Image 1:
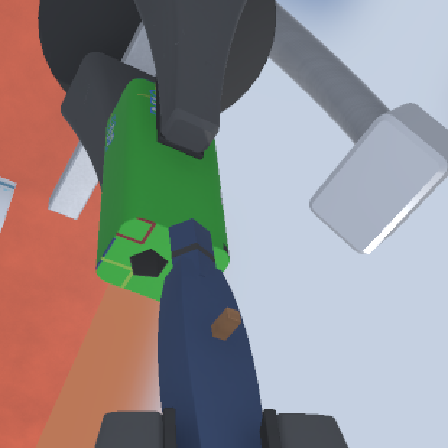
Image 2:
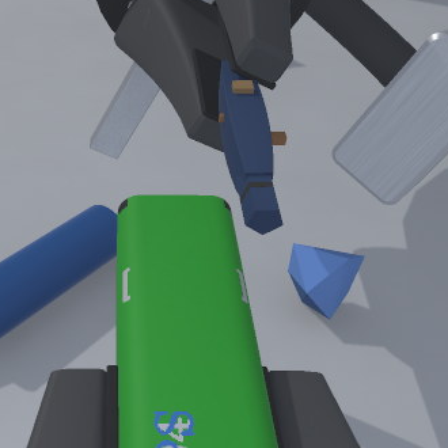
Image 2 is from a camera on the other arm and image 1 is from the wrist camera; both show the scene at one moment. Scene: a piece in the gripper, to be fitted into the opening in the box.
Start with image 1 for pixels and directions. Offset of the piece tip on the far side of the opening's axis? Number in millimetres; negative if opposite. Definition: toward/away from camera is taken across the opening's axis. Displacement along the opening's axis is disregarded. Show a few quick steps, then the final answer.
Image 1: tip at (187, 234), opening at (148, 264)
Image 2: tip at (265, 221), opening at (165, 260)
Let g be the gap along the axis, d the offset away from image 1's camera, and s the offset to the right in image 1
s ≈ 6.0 mm
In image 1 it looks -4.1 mm out along the axis: 0.67 g + 0.74 d - 0.03 s = -4.1
In image 2 it looks 15.5 mm across the axis (right is positive): -0.81 d + 0.58 s = 15.5
Solving: g = 10.5 mm, d = -14.8 mm
Answer: -14.8
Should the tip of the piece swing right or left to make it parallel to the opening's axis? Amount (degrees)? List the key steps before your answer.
Tip at (187, 234)
30 mm back along its center line: (212, 418)
If it were straight, that would be at (199, 414)
The difference has a component of 13.8 px right
At about 9.41 px/mm, that's 13.8 / 9.41 = 1.5 mm
Its rear end leans asin(1.5 / 30) = 3° that way, so its tip points left
Answer: 3° right
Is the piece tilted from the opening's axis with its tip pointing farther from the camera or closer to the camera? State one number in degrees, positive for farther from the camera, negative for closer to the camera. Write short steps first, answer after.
If it were straight, the piece would be seen about 40° from end-on
It's seen about 42° from end-on
Its rear end leans 42 - 40 = 2° farther from the camera, so its tip points closer to the camera
Answer: -2
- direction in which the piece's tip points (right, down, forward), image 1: [-0.03, -0.67, 0.74]
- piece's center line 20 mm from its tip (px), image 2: (246, 140)
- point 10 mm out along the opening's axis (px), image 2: (161, 213)
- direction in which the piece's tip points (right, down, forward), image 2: [0.00, 0.68, -0.73]
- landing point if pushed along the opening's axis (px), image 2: (277, 270)
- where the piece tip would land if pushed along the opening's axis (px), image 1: (184, 188)
